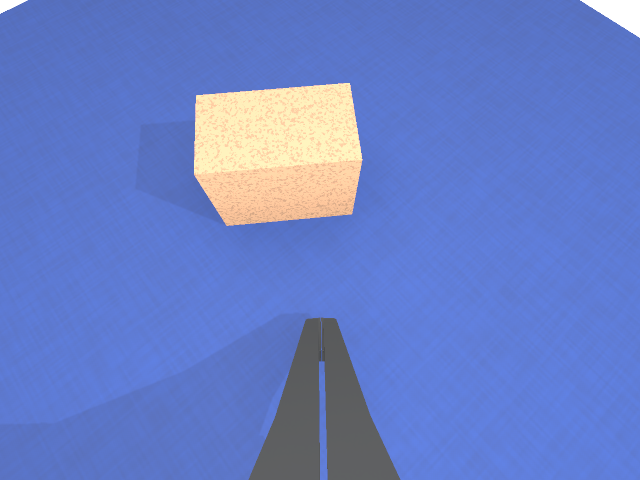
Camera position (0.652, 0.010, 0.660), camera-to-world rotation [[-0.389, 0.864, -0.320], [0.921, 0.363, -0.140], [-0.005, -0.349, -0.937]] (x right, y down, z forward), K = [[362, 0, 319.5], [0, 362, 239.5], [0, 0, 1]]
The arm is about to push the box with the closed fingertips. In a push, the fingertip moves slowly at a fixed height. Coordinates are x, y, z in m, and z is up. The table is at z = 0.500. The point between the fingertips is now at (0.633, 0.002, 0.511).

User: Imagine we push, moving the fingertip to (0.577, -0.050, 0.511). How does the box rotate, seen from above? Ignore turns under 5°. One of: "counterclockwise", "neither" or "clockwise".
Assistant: clockwise

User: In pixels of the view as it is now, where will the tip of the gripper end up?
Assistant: (266, 168)

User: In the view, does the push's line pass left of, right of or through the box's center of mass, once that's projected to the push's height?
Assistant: Left of it
